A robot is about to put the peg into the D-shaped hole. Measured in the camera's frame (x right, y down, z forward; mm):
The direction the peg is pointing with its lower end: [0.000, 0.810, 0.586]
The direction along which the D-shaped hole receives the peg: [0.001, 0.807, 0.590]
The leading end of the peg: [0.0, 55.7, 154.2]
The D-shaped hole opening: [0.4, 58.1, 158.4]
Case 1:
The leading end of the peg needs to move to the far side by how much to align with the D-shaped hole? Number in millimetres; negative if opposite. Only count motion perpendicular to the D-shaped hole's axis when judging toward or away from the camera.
2.0
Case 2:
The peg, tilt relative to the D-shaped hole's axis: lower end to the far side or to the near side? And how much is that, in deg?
0 degrees
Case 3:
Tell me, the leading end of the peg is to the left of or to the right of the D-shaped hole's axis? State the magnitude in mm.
0.4 mm left
